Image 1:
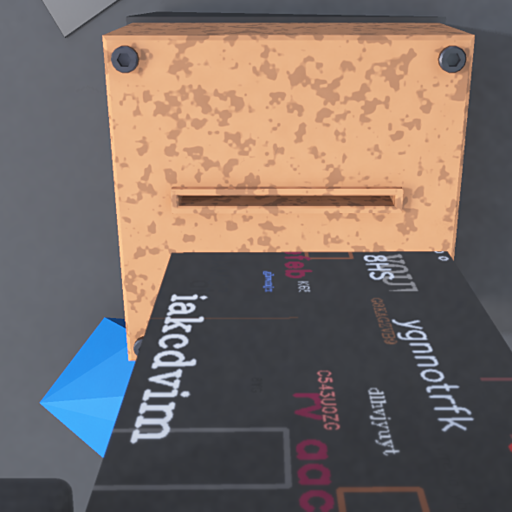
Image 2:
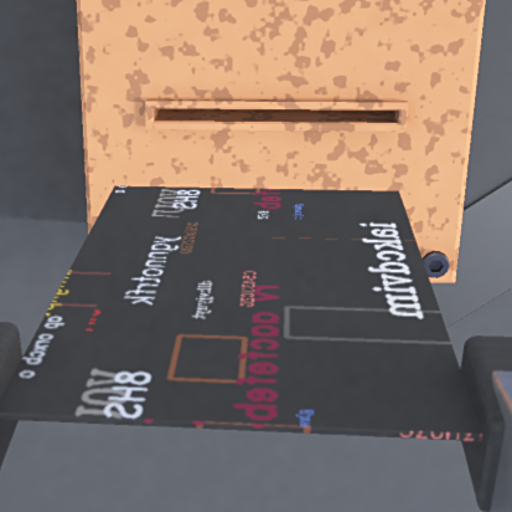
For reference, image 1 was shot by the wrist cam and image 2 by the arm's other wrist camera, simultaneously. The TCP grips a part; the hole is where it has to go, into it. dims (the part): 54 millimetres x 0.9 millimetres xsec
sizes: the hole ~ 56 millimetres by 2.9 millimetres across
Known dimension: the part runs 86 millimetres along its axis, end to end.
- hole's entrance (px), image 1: (286, 201)
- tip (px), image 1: (309, 253)
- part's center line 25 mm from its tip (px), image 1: (319, 314)
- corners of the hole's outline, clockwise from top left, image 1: (177, 195), (395, 195), (395, 206), (178, 206)
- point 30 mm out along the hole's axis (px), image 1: (289, 246)
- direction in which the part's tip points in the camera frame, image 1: [-0.01, -0.32, 0.95]
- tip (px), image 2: (254, 190)
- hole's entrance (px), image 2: (274, 116)
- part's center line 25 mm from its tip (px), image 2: (249, 235)
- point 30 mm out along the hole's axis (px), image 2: (274, 150)
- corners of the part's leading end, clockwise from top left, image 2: (121, 185), (391, 190), (391, 195), (121, 190)
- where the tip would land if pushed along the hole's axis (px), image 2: (258, 133)
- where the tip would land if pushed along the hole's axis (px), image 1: (301, 185)
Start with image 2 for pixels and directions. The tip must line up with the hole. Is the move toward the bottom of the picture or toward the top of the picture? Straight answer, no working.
up
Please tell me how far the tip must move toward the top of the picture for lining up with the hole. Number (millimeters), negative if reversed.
4.2
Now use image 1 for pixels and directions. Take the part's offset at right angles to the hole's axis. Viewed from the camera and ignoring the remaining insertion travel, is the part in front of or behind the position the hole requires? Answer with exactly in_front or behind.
in_front
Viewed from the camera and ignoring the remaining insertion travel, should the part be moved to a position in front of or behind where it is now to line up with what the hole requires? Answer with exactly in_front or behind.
behind
